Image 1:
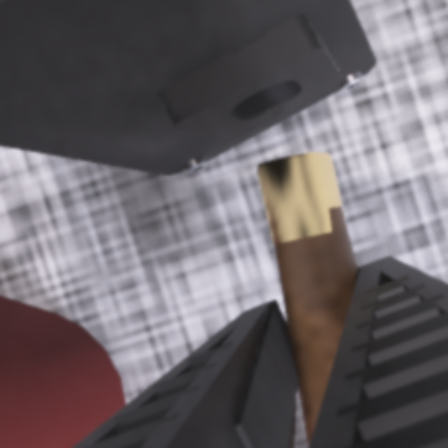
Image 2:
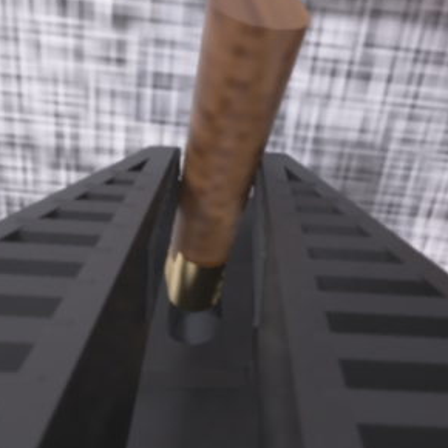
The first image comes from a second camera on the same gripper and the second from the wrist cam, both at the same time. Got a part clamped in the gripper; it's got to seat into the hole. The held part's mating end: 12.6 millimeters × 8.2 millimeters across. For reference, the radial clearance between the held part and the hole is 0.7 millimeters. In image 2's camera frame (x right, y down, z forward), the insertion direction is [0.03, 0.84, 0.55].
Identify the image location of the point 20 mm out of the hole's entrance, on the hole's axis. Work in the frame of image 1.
(337, 238)
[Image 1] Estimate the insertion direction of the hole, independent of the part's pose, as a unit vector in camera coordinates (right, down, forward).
[-0.46, -0.89, -0.01]
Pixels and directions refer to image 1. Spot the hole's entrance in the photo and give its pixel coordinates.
(267, 101)
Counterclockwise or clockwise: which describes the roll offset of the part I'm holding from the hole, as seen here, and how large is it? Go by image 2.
Counterclockwise, 12°.
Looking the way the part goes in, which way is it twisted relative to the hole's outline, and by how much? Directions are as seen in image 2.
Counterclockwise, 12°
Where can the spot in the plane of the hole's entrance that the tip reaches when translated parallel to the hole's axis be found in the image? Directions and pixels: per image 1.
(263, 100)
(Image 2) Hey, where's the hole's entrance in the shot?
(195, 313)
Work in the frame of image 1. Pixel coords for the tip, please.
(293, 159)
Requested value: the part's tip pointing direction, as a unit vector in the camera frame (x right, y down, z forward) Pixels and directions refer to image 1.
[-0.21, -0.98, -0.04]
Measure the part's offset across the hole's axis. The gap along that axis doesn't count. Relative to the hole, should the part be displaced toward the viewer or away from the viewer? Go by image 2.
Away from the viewer
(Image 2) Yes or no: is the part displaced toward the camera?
Yes
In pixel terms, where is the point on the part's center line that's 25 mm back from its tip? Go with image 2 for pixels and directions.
(220, 163)
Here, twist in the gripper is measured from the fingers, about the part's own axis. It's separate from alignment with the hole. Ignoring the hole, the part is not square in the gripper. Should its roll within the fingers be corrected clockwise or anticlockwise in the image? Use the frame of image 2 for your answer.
Clockwise
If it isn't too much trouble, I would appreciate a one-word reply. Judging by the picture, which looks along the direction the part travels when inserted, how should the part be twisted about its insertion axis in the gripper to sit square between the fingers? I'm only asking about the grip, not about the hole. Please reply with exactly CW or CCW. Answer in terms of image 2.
CW
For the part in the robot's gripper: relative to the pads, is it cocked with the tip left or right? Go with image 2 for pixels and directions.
left
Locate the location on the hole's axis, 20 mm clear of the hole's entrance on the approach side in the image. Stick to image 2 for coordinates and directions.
(184, 224)
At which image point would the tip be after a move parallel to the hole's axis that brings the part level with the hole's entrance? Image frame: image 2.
(194, 321)
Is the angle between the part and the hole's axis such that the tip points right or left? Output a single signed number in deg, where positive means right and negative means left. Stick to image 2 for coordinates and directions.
-15
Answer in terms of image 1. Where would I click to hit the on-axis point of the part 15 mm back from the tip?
(319, 273)
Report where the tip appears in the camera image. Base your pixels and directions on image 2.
(190, 285)
